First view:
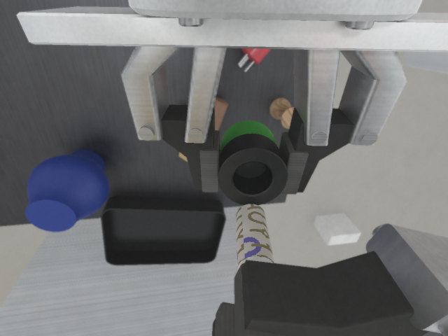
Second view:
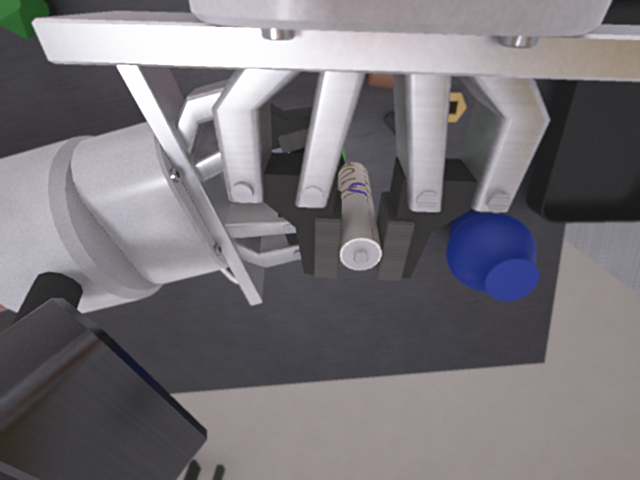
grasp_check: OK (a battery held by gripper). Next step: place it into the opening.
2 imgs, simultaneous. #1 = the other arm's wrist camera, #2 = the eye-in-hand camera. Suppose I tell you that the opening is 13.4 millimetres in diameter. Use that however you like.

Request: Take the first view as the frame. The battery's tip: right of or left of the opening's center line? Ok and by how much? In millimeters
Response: left, 2.5 mm
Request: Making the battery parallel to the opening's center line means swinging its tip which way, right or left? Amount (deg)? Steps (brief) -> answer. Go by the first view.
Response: Tip at [250, 214]
10 mm back along its center line: [252, 235]
If it were straight, that would be at [252, 235]
The difference has a component of 0.0 px right
At about 3.06 px/mm, that's 0.0 / 3.06 = 0.0 mm
Its rear end leans asin(0.0 / 10) = 0° that way
Answer: 0 deg
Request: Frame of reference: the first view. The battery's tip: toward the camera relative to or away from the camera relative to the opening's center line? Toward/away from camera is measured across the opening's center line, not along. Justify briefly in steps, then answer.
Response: The first view: tip at [250, 214], opening at [252, 179]
The second view: tip at [352, 175], opening at [314, 181]
Let g be the gap along the axis, d the offset away from the first view's camera, and s the offset to the right in the first view
s ≈ -2.5 mm
In the first view it looks 12.2 mm out along the axis: 0.57 g + 0.82 d + 0.02 s = 12.2
In the second view it looks -3.8 mm out along the axis: 0.47 g - 0.44 d - 0.76 s = -3.8
Solving: g = 1.1 mm, d = 14.2 mm
Answer: away
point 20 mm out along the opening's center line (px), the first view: [259, 223]
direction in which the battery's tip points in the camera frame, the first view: [0.02, -0.52, 0.85]
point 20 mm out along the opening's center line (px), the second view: [311, 211]
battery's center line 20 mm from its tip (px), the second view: [355, 204]
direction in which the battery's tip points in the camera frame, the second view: [0.04, -0.62, 0.79]
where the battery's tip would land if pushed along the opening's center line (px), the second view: [352, 173]
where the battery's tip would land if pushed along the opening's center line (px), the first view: [249, 212]
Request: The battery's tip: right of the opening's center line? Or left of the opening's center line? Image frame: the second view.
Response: right
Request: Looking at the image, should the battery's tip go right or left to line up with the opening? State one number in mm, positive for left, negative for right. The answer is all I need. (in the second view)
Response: 14.0
